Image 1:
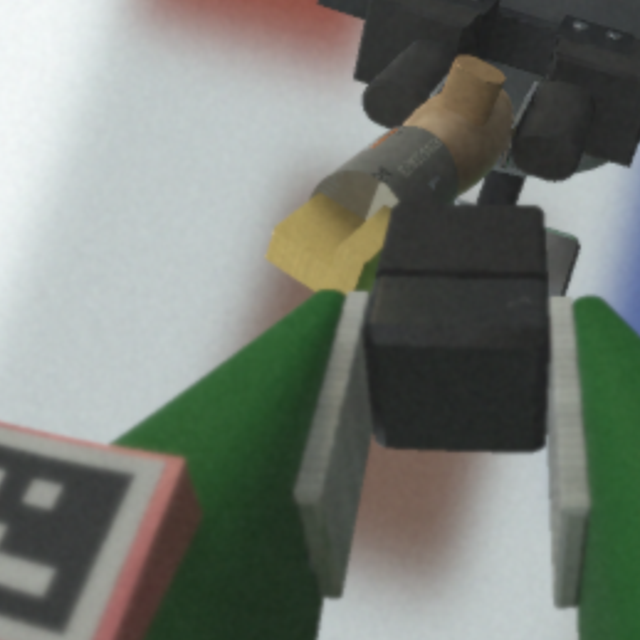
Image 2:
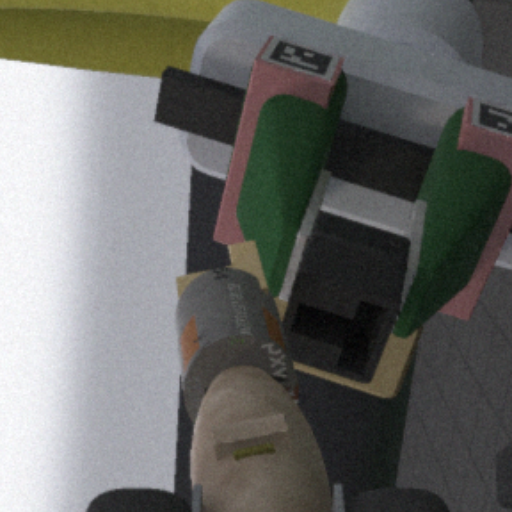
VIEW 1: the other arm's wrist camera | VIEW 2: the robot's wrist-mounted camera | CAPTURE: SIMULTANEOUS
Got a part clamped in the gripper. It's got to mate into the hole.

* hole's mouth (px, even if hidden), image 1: (468, 266)
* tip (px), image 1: (309, 271)
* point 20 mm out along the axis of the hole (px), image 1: (475, 185)
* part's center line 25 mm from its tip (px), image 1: (394, 195)
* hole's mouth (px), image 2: (335, 330)
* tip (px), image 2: (219, 282)
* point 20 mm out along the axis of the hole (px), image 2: (316, 400)
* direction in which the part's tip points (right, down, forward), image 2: [-0.14, -0.59, 0.80]
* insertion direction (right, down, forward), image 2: [0.21, -0.58, 0.79]
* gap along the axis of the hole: 3 mm
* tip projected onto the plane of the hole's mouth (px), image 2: (223, 272)
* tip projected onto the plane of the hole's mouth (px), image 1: (304, 286)

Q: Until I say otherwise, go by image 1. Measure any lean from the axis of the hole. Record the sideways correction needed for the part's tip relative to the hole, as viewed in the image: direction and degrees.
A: Right, 19.6°

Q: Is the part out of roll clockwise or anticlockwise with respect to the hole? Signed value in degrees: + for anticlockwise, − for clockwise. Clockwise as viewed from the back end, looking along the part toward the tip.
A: 21.2

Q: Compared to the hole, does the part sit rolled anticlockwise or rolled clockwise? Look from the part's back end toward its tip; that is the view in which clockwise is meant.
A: anticlockwise

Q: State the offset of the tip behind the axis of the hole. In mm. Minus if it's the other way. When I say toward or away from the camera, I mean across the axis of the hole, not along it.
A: 9

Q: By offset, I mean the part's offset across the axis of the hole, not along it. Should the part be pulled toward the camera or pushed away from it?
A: pulled

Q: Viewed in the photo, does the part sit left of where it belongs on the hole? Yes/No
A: Yes

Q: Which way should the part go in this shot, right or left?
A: It should go right.

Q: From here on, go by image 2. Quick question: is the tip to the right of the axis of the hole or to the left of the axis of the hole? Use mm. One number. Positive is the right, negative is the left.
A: -21

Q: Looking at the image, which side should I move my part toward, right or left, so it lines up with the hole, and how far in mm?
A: Right, 21 mm
